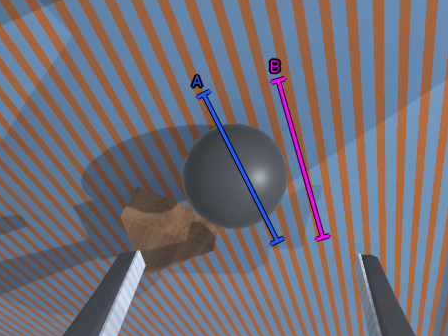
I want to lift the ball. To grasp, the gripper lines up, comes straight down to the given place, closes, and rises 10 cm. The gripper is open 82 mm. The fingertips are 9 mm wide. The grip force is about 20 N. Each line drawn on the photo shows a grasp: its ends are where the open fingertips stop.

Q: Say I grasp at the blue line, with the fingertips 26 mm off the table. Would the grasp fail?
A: No.
